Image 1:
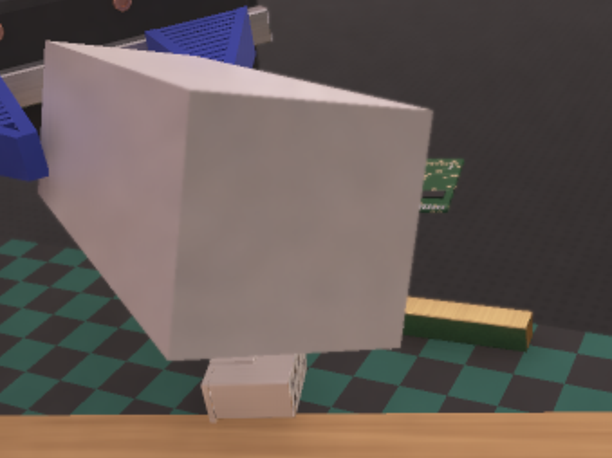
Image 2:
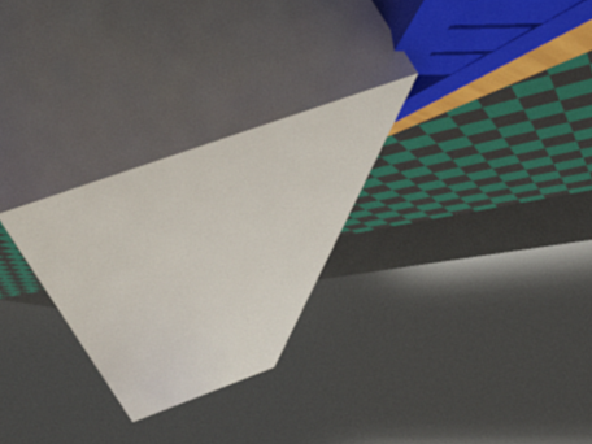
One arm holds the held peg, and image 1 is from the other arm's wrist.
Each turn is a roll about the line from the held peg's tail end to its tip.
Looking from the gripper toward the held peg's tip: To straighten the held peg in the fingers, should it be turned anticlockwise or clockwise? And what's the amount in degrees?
20° clockwise

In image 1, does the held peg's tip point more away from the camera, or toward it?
Toward

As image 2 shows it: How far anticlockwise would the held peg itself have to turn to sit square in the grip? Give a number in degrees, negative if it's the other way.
-20

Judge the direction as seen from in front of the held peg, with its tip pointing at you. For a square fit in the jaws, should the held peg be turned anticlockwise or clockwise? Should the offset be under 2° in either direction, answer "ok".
Anticlockwise

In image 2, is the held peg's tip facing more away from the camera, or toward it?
Away
